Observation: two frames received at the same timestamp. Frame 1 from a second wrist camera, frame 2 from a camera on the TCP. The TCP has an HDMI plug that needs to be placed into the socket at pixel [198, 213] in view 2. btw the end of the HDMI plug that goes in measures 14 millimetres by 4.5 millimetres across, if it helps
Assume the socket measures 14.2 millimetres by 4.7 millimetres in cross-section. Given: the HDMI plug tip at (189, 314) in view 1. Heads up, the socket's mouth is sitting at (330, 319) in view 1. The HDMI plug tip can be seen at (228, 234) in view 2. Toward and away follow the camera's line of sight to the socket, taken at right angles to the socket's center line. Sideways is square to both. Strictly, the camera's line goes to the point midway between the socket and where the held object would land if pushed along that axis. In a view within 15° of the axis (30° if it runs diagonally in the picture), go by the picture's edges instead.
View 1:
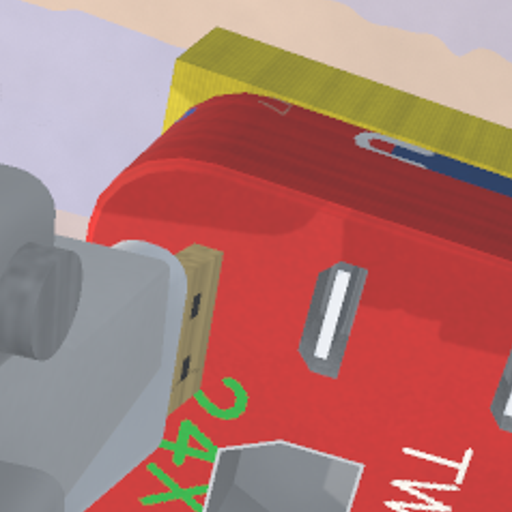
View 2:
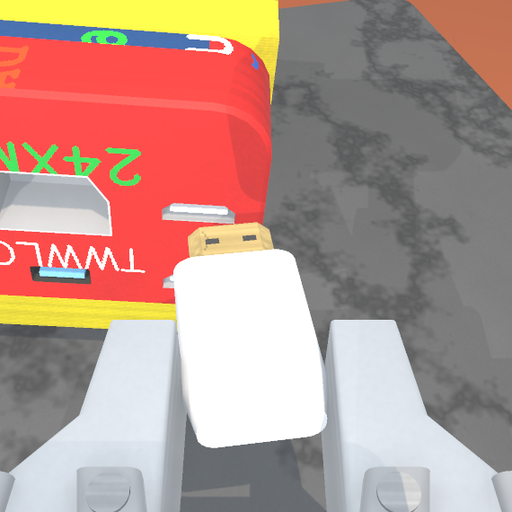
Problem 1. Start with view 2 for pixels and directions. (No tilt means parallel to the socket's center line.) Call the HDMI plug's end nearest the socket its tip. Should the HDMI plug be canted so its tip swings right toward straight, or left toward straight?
Right
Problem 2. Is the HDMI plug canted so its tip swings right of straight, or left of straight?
Left
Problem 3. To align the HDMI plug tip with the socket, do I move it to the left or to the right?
left
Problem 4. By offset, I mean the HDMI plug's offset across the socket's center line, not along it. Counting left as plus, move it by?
6 mm
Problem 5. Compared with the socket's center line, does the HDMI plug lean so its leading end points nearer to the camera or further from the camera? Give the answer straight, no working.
further
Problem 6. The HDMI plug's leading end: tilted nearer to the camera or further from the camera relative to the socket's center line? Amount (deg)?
8.8 degrees further
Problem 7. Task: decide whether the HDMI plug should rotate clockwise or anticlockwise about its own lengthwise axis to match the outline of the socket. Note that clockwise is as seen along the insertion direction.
clockwise
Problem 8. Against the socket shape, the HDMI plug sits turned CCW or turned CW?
CCW
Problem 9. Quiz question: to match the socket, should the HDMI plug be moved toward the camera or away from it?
Away from it
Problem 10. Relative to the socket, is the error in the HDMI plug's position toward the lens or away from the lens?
Toward the lens
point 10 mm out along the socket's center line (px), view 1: (304, 368)
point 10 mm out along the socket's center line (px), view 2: (196, 251)
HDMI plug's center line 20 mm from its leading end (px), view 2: (242, 316)
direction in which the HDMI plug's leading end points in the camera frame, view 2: [-0.13, -0.64, 0.75]
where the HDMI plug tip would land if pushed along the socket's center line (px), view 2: (230, 174)
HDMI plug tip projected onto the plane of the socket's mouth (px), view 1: (241, 243)
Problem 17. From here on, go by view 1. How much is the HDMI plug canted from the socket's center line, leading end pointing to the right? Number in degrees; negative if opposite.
10.2
